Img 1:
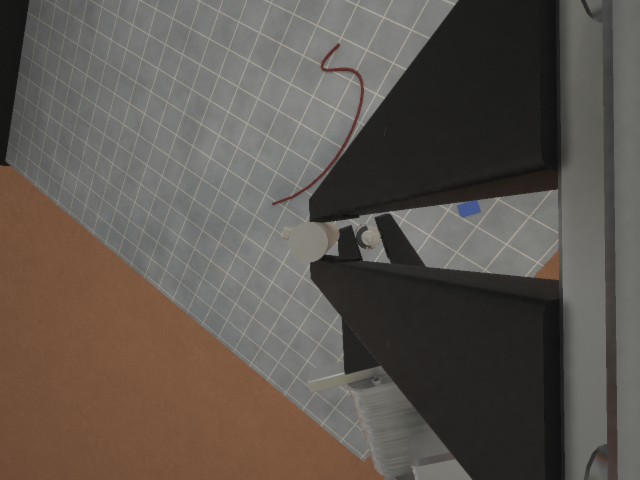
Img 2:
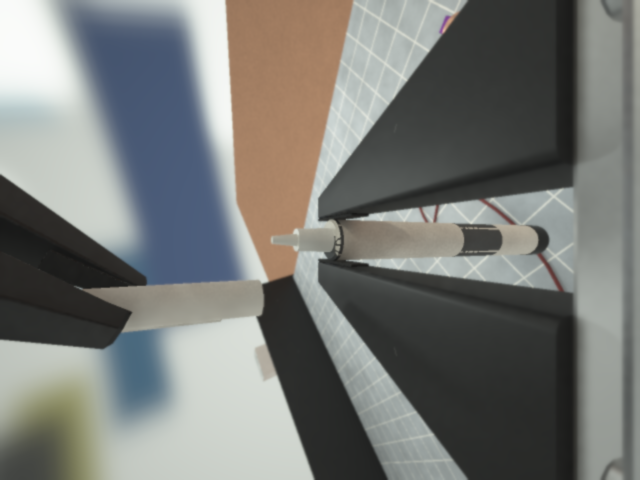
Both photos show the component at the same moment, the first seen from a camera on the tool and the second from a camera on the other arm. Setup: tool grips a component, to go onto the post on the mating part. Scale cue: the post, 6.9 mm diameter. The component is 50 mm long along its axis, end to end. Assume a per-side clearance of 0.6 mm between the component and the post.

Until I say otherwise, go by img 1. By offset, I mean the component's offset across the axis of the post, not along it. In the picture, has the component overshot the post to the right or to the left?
It has overshot to the left.
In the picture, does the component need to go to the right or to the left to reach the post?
It needs to go to the right.
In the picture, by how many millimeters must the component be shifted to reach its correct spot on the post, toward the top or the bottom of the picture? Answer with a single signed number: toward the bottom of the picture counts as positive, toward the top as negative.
+2 mm
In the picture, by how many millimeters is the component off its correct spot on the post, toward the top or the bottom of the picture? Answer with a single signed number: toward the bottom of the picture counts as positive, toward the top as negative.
-2 mm
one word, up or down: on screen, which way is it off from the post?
up
